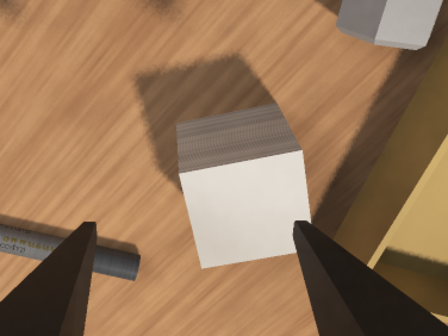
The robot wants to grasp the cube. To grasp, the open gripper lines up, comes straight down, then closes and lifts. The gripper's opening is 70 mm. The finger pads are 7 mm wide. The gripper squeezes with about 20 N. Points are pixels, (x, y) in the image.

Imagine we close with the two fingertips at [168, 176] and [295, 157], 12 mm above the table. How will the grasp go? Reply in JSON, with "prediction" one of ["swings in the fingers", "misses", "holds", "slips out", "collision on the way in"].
{"prediction": "holds"}
